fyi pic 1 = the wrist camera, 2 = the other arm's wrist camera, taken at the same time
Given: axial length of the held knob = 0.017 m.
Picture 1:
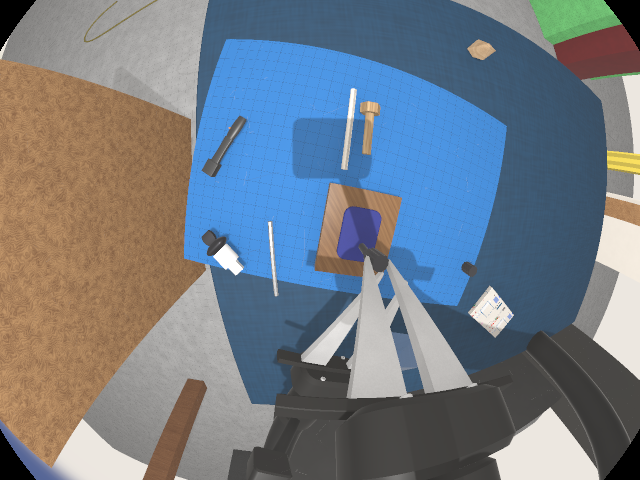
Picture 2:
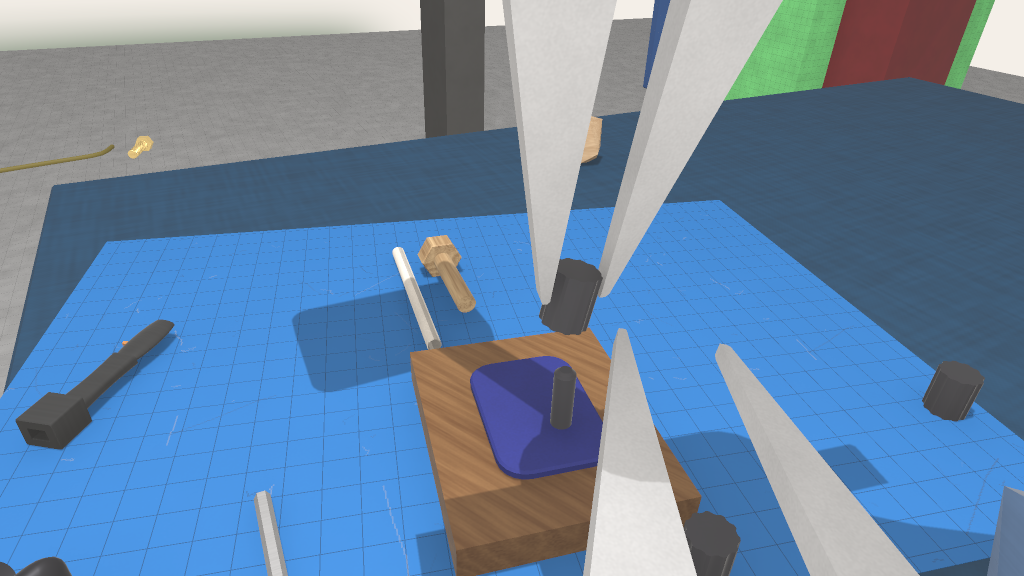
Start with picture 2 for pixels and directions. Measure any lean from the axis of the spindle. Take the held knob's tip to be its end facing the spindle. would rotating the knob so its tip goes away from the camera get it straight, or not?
yes
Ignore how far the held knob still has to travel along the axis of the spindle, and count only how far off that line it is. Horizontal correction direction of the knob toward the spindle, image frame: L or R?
R
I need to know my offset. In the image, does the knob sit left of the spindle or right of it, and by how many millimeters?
Left of it, 2 mm
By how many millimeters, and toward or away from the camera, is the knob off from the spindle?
3 mm away from the camera.
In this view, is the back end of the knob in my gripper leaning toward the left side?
No
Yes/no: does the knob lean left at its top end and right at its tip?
no
